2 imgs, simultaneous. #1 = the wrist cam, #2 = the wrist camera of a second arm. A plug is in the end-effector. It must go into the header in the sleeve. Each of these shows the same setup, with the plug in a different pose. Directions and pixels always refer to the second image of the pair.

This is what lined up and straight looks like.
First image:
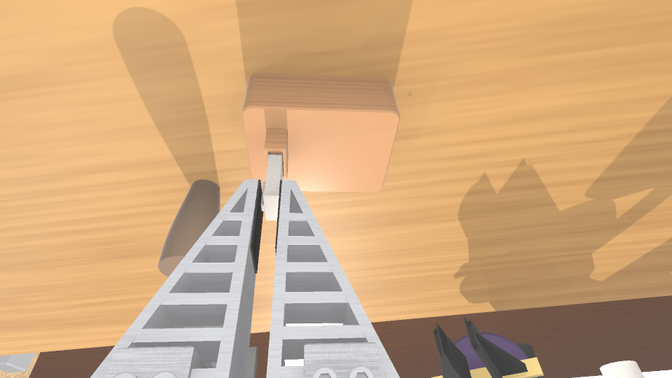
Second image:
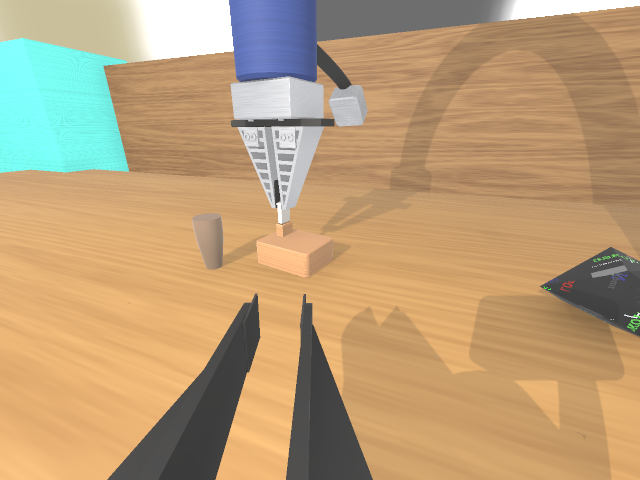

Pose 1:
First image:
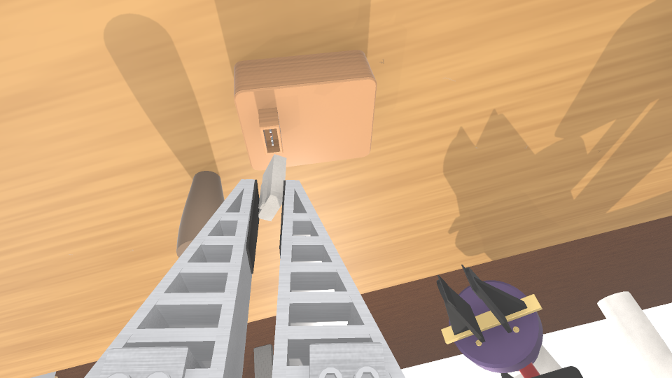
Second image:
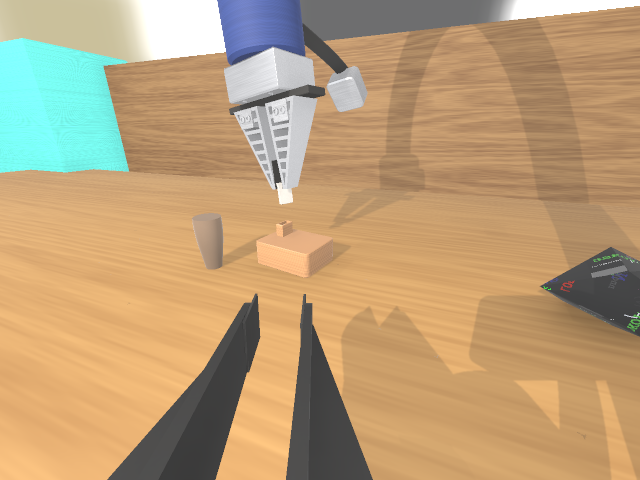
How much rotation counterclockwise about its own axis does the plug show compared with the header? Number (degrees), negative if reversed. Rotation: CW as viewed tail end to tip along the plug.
-28
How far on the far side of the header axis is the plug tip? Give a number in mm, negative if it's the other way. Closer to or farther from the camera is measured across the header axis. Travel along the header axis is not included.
3
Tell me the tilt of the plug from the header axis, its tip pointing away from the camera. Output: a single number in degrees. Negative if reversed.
-6
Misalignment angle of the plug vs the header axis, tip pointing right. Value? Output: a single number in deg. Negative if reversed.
5
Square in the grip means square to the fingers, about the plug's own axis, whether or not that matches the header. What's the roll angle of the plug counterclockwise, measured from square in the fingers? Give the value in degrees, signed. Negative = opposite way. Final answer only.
-23
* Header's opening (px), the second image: [284, 222]
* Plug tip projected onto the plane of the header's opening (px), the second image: [287, 221]

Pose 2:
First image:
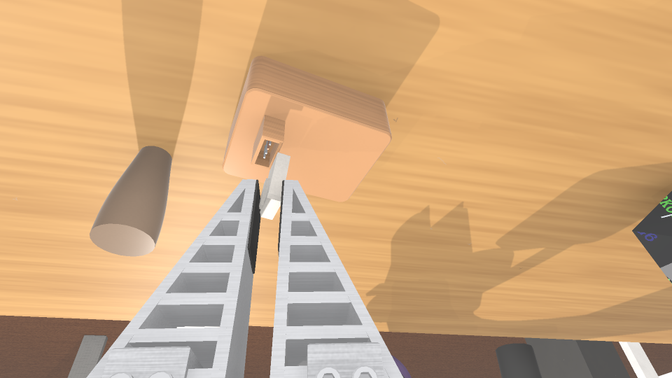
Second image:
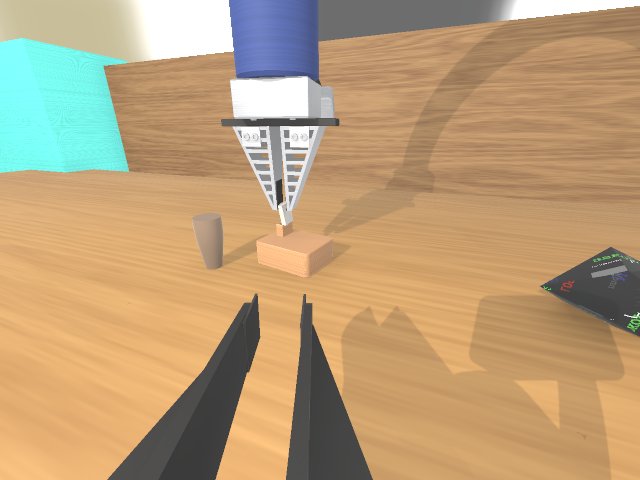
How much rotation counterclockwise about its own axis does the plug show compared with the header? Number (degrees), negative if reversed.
2
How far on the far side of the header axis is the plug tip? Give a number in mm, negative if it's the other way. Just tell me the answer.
-5
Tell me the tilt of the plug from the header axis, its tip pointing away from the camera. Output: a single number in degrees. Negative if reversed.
5
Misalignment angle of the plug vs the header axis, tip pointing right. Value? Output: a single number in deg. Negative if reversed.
9
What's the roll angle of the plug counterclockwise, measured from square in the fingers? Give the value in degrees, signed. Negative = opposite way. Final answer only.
-17
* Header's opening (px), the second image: [284, 222]
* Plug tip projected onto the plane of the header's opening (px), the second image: [287, 224]

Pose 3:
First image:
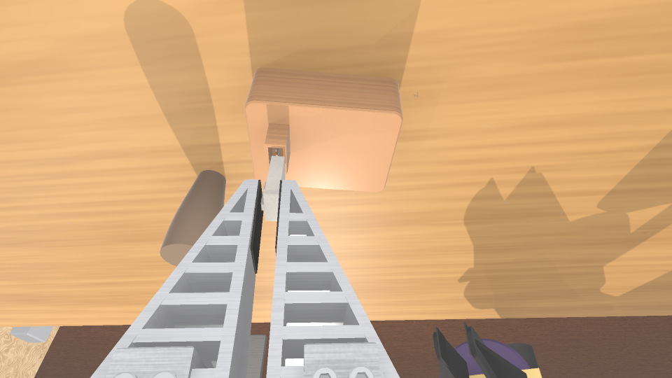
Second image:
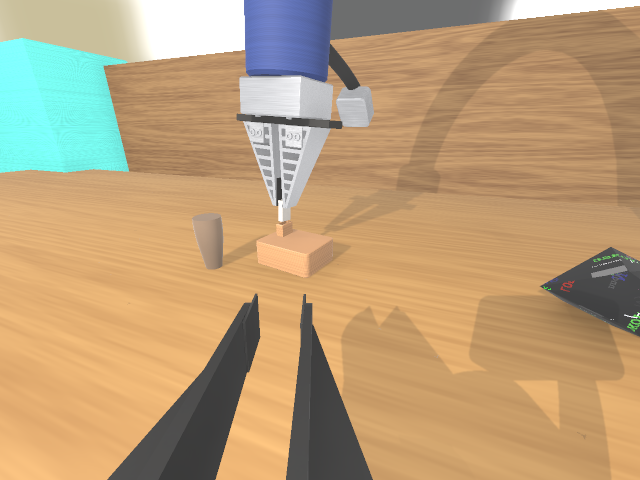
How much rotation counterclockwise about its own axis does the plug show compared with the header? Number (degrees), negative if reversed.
0
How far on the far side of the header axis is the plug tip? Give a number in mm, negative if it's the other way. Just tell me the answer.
-2
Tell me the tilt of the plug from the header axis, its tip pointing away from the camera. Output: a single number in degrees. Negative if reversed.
-3
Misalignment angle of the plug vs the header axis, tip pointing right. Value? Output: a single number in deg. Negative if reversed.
-4
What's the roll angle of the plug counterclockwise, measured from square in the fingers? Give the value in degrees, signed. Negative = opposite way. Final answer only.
0
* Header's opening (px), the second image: [284, 222]
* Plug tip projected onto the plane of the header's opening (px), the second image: [284, 223]

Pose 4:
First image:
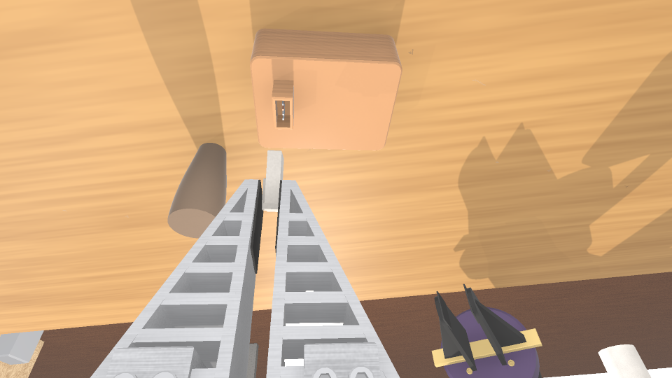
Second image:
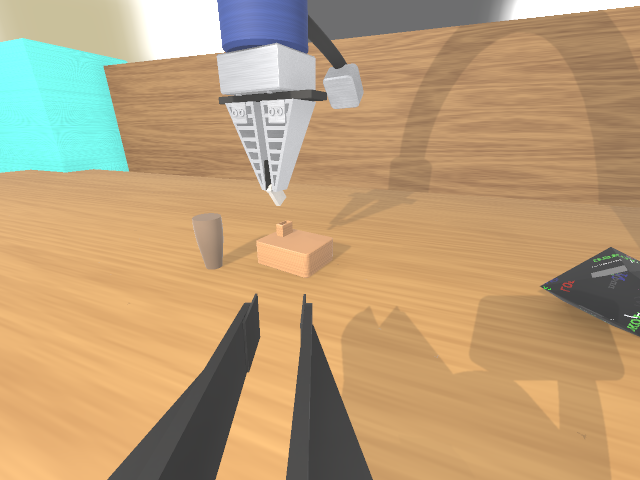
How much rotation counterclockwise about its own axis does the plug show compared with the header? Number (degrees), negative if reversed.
0
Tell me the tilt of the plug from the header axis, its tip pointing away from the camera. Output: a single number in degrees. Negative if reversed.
26
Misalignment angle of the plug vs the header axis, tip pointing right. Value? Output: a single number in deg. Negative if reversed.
22
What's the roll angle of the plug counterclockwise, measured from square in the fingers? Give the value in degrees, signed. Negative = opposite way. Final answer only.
1
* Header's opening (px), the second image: [284, 222]
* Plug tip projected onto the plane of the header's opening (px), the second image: [282, 222]

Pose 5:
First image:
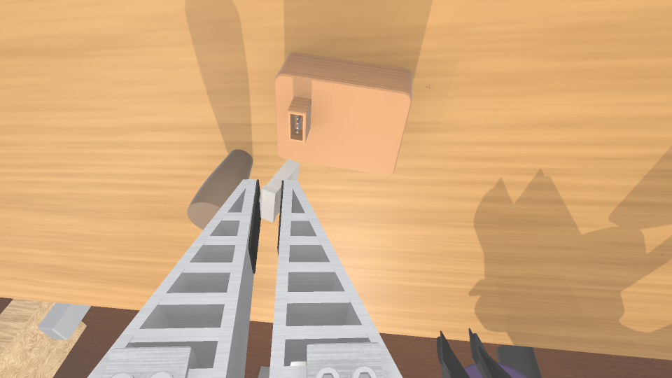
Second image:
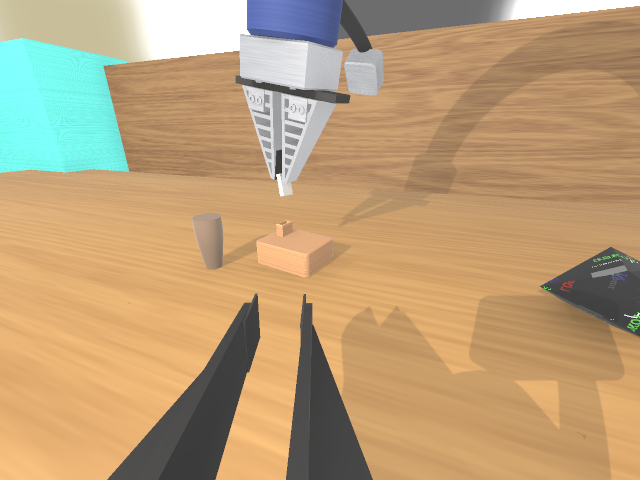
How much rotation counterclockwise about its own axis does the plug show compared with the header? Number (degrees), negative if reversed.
-4
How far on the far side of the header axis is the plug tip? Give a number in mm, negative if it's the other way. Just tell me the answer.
-4
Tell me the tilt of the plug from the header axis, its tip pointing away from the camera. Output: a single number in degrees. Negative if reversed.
-11
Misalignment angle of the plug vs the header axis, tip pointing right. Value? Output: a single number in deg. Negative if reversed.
7
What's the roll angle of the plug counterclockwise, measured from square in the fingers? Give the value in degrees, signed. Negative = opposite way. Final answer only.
-6
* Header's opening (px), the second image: [284, 222]
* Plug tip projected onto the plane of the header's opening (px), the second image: [287, 223]
